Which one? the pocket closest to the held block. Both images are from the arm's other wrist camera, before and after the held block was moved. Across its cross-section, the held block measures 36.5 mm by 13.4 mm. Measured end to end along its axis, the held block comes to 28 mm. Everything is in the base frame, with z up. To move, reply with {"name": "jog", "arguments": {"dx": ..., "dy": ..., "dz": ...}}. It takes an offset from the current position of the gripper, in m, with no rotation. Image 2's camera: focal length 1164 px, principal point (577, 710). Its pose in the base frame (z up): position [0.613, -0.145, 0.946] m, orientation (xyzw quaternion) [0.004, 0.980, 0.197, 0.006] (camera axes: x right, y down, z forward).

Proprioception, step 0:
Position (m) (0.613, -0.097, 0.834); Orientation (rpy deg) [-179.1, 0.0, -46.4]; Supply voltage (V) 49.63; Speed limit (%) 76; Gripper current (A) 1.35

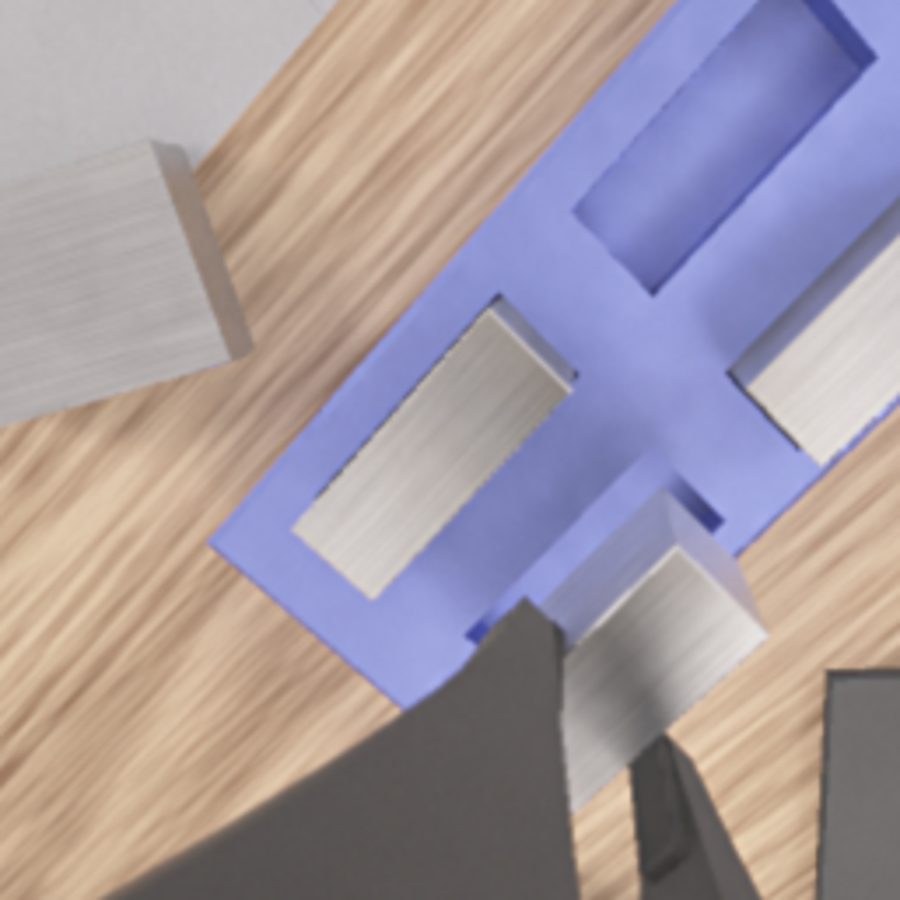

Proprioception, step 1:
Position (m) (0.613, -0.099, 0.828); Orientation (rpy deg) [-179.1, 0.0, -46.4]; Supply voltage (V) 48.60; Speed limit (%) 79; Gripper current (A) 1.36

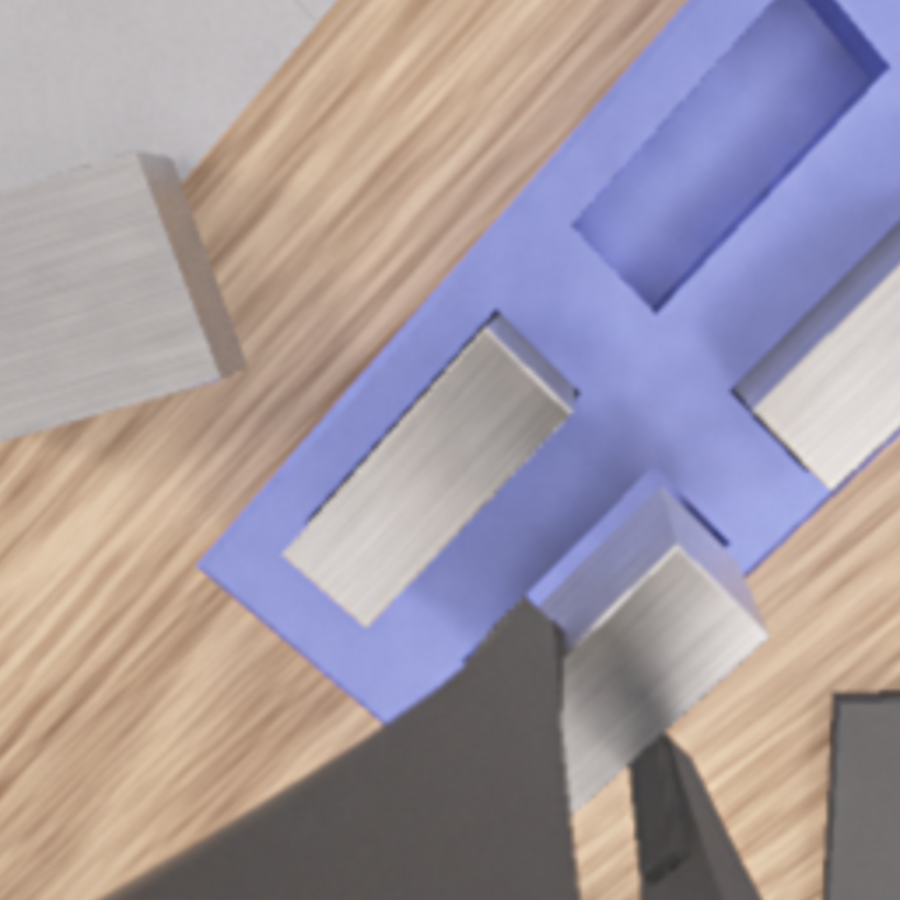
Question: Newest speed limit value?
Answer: 79%
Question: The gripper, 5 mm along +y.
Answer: {"name": "jog", "arguments": {"dx": 0.000, "dy": 0.005, "dz": 0.000}}
